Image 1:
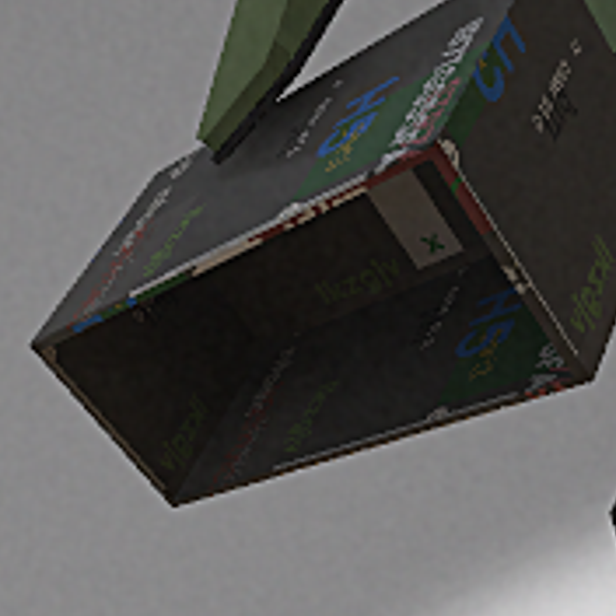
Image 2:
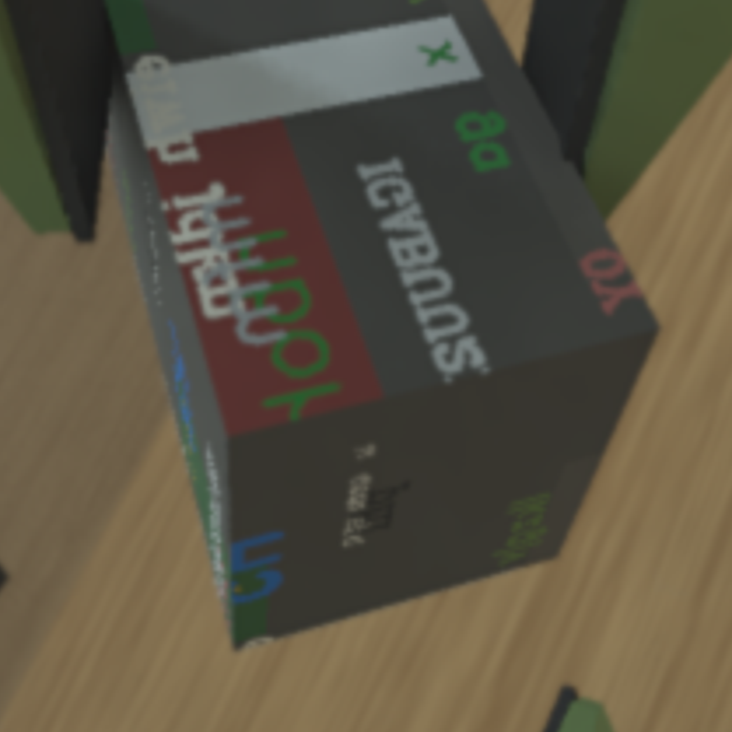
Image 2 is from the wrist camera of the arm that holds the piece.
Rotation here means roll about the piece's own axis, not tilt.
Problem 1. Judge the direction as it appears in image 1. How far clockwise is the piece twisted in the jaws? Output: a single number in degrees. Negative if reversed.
+16

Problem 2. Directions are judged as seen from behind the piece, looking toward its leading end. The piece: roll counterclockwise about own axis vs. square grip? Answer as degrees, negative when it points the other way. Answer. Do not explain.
+16

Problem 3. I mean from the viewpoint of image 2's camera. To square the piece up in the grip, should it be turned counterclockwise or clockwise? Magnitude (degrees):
Clockwise, 16 degrees
